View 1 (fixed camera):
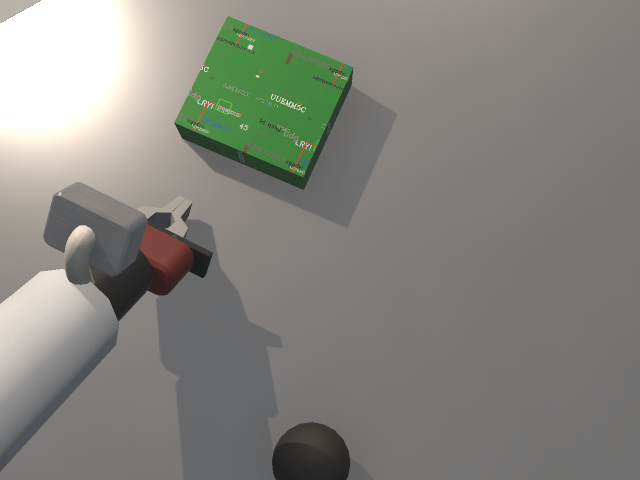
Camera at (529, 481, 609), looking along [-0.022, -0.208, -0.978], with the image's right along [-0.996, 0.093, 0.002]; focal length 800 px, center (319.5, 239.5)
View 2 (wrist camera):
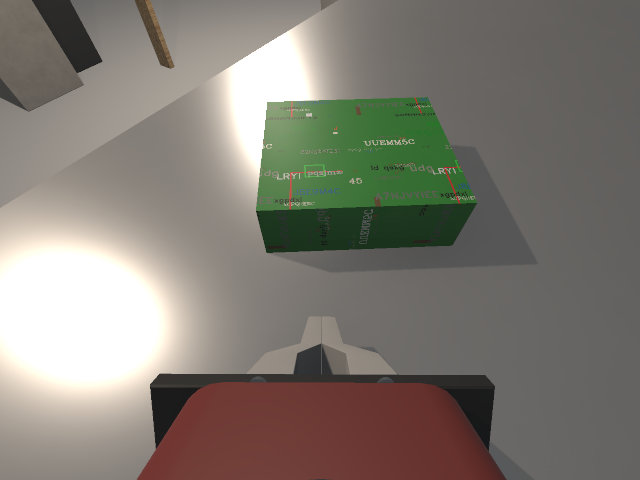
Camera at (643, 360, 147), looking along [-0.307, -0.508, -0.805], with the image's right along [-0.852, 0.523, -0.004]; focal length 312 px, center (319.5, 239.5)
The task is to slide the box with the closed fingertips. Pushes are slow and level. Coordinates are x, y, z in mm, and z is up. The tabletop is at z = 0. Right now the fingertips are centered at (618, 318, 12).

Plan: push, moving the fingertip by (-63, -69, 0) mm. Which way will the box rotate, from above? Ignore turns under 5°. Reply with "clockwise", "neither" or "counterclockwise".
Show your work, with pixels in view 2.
The push goes from (321, 332) to (350, 185).
In view 2, it goes mostly up.
The center of mass is at (353, 168). Projected to the push's height, it's at (352, 176).
The push's line passes through the center of mass.
Pushing up, through the center of mass, slides it with almost no turn.
Answer: neither

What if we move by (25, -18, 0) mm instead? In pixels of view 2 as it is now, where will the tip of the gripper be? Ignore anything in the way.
(253, 327)
